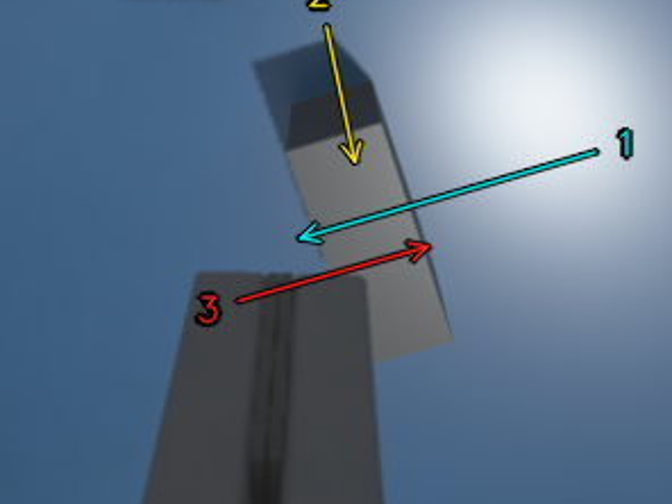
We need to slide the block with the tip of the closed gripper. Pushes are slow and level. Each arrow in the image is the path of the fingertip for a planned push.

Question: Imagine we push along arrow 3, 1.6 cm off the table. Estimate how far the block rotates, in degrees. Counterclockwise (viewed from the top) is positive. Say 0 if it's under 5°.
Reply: 56
